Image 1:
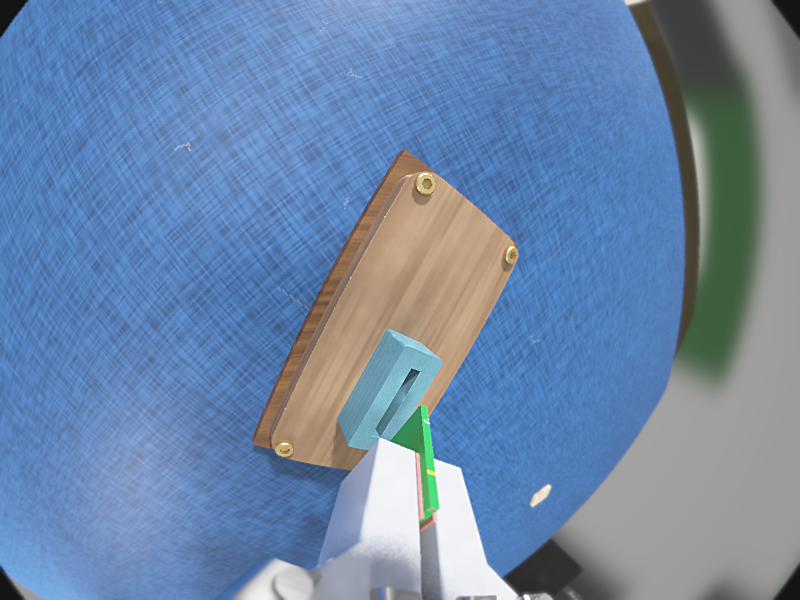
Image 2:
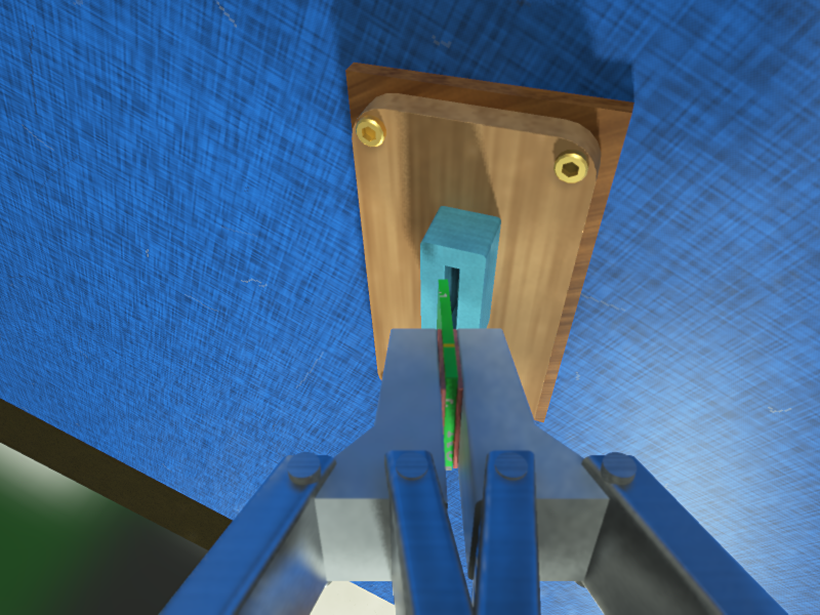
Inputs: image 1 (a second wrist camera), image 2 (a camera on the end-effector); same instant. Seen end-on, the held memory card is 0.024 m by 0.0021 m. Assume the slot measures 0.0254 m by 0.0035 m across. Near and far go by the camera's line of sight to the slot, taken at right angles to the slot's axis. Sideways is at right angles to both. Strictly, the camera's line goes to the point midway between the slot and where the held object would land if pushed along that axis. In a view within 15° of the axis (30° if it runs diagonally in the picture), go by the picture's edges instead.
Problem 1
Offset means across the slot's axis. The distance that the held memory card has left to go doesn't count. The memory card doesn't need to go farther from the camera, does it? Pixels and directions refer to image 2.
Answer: Yes, it does.
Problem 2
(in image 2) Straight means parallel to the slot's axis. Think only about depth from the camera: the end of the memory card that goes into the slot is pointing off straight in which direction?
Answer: Away from the camera
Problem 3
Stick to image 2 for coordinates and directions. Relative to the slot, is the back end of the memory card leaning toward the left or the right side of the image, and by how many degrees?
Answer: Toward the right side, 16 degrees
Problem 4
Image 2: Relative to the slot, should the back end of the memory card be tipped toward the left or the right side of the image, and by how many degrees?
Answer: Toward the left side, 16 degrees
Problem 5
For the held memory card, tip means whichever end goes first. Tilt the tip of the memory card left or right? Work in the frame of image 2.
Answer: Right
